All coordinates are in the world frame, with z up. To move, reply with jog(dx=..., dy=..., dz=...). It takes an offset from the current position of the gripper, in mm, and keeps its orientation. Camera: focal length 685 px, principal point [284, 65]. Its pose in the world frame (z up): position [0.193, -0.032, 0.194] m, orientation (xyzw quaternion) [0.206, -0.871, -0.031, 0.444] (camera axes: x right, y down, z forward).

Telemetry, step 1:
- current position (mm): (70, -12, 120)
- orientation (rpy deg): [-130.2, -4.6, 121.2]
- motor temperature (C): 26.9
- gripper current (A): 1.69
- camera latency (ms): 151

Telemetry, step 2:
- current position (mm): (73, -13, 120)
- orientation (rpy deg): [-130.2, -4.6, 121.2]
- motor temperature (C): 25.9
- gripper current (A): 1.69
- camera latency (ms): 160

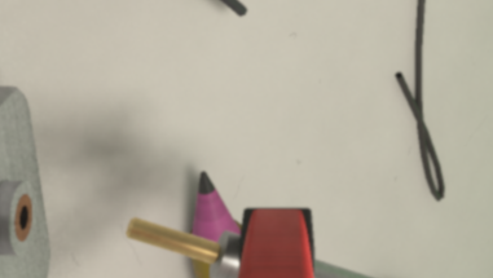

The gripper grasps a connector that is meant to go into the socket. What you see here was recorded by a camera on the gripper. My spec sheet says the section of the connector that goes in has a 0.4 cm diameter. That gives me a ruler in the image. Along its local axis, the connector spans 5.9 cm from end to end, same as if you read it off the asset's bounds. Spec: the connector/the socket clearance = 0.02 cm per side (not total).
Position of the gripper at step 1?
(70, -12, 120)
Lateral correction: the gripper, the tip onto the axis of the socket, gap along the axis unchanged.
jog(dx=1, dy=-2, dz=0)
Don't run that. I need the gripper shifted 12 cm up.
jog(dx=0, dy=0, dz=120)
